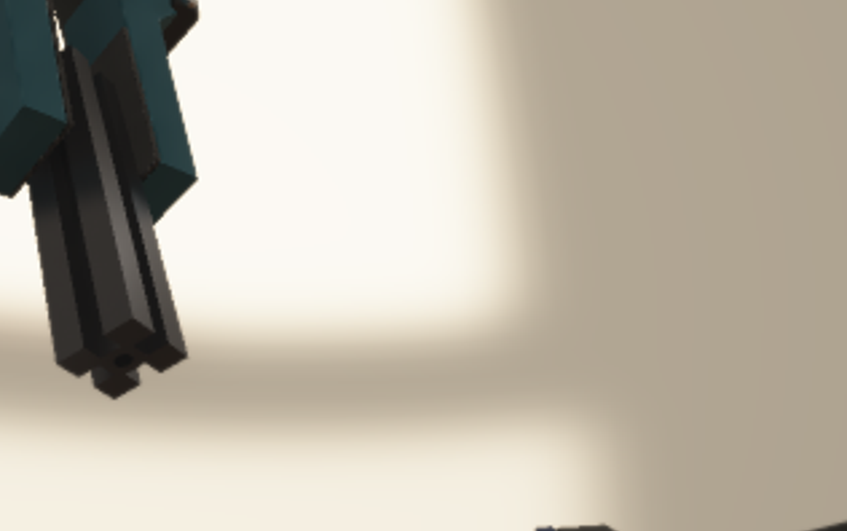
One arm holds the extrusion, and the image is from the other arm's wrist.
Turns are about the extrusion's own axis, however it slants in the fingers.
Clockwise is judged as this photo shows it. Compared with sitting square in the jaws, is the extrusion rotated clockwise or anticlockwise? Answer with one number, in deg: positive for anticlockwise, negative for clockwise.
-18
